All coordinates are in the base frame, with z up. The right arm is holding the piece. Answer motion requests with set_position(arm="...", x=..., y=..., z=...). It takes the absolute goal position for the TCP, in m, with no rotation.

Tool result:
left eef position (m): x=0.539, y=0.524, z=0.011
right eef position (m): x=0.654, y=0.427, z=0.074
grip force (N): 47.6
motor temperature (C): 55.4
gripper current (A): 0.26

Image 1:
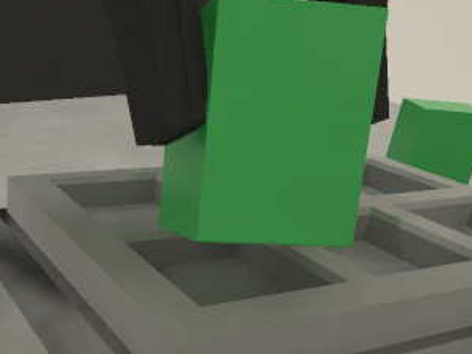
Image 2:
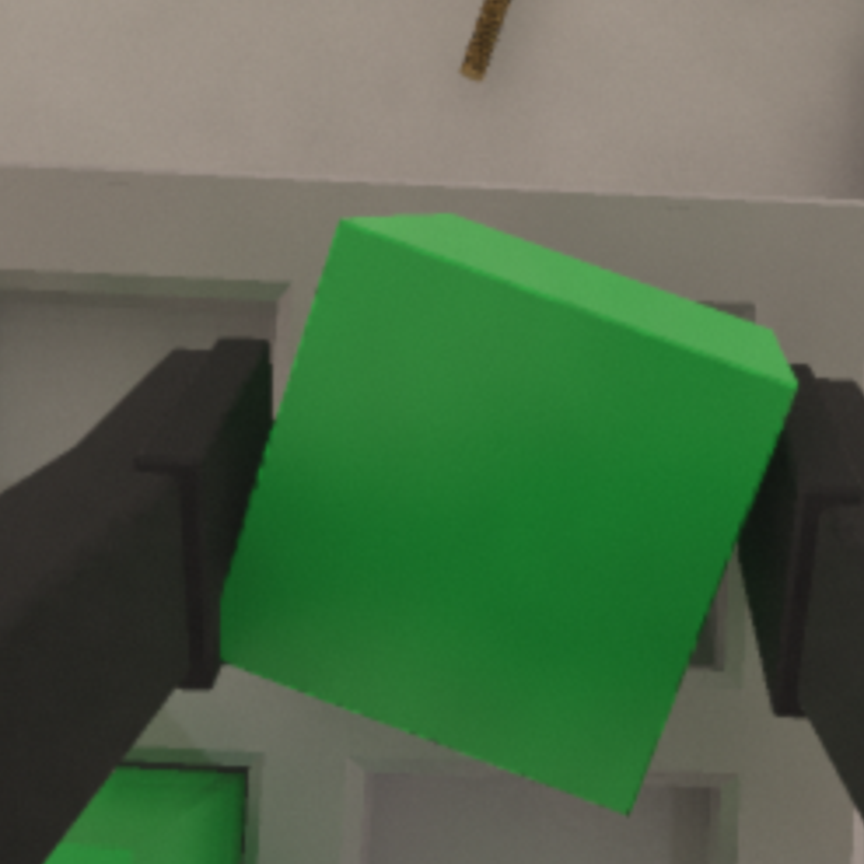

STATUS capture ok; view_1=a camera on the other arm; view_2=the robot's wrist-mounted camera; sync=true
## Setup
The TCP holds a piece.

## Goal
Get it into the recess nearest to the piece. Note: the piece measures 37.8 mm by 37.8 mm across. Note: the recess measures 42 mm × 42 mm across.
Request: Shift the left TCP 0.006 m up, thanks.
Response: set_position(arm="left", x=0.539, y=0.524, z=0.017)

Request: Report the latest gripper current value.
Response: 0.26 A
